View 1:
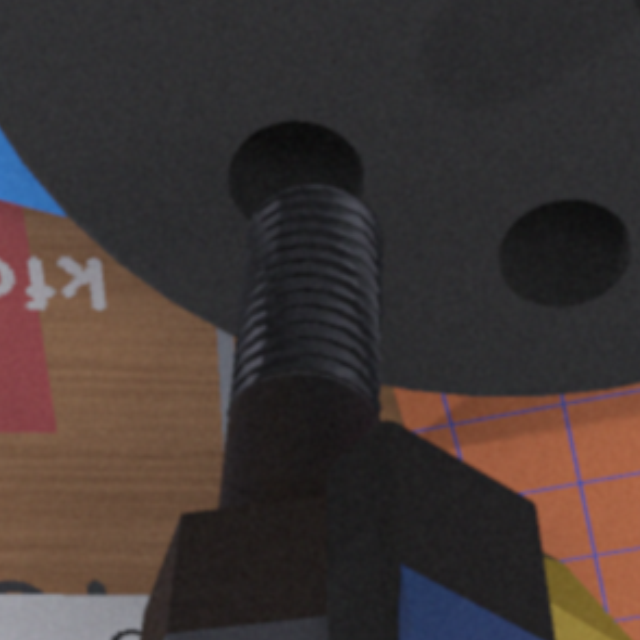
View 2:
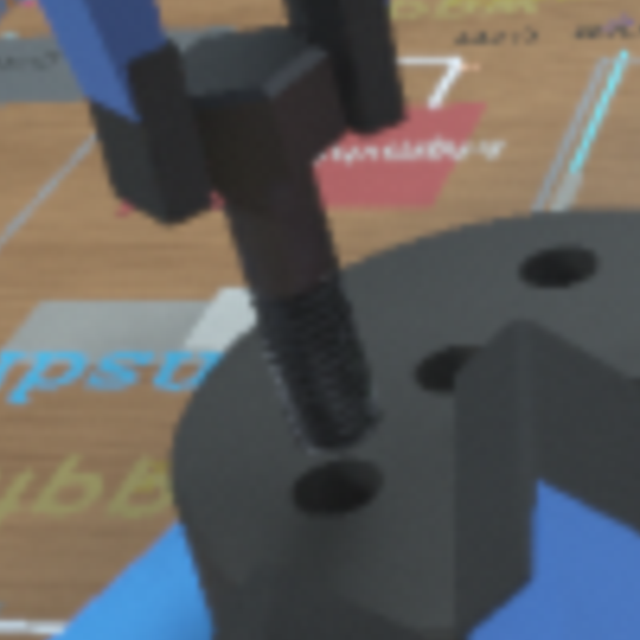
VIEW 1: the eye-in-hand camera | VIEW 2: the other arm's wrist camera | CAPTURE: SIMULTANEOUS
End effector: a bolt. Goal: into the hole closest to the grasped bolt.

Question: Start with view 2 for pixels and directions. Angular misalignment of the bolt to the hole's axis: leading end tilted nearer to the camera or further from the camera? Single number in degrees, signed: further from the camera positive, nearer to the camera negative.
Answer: 1
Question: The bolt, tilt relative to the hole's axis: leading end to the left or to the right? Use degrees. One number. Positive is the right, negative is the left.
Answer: 2
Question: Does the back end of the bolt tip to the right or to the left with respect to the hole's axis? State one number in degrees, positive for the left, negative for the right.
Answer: 2
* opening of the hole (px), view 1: [296, 180]
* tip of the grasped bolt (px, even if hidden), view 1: [314, 235]
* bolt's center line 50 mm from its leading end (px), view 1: [295, 561]
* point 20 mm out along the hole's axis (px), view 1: [292, 280]
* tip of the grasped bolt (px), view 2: [337, 427]
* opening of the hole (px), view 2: [337, 486]
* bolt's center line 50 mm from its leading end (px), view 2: [263, 172]
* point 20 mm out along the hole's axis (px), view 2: [313, 392]
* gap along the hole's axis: 12 mm
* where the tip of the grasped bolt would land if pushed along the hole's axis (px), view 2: [351, 485]
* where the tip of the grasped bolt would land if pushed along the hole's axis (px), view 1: [316, 176]
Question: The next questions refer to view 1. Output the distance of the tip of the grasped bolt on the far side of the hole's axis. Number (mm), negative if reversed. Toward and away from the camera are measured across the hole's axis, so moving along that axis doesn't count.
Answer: -1
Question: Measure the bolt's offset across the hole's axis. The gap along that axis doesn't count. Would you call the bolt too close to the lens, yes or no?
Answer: Yes
